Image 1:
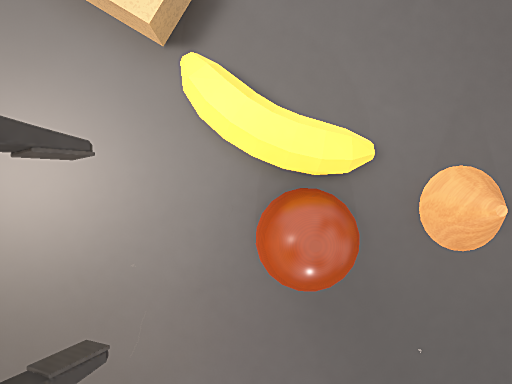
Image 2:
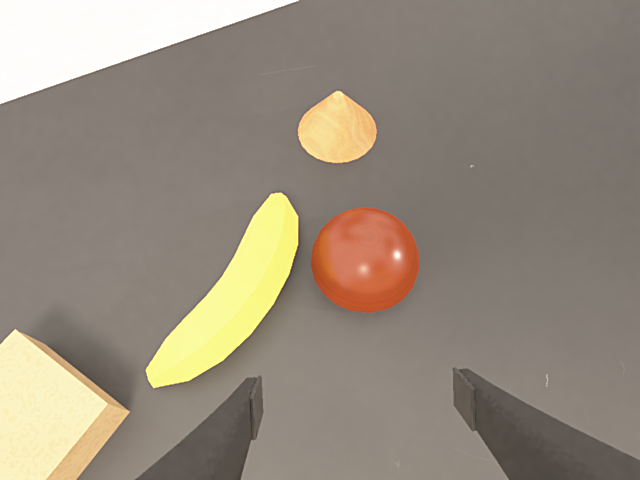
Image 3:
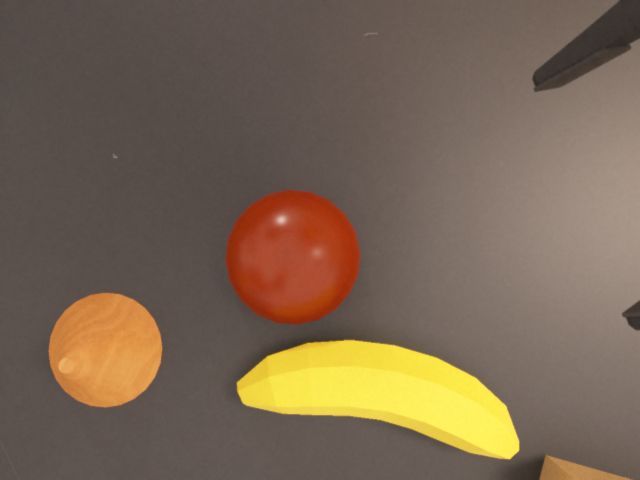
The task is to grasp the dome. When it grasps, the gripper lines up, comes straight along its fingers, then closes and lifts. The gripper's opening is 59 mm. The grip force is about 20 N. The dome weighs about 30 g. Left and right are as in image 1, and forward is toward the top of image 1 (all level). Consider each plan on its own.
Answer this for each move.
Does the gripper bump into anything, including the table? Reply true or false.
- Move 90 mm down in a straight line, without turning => true
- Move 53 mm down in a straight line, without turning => false
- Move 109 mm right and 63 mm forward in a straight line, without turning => false
